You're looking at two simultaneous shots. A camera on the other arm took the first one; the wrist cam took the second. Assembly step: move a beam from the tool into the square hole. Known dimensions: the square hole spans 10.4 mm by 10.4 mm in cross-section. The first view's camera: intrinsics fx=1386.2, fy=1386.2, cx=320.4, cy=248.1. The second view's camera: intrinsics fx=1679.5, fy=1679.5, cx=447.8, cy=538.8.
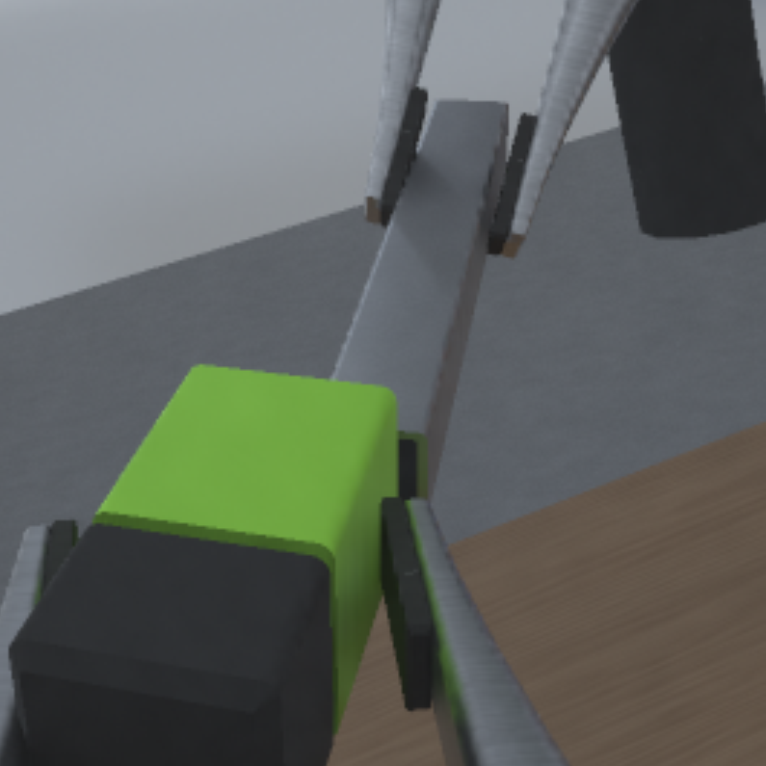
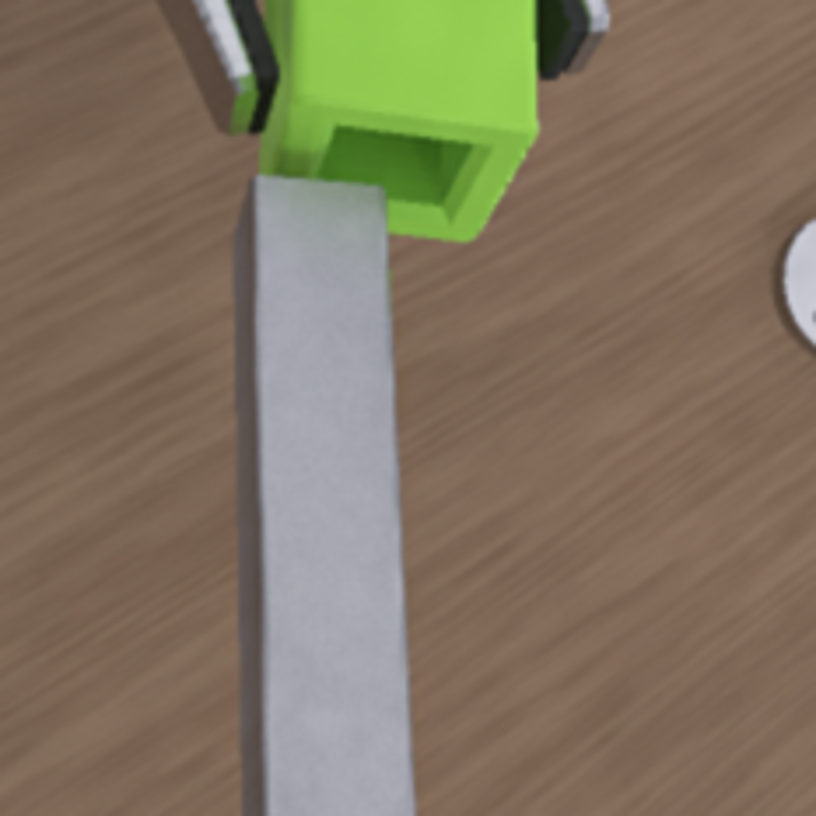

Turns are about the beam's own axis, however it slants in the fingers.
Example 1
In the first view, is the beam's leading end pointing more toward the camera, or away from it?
Toward
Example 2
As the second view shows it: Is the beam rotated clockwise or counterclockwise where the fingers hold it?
Clockwise
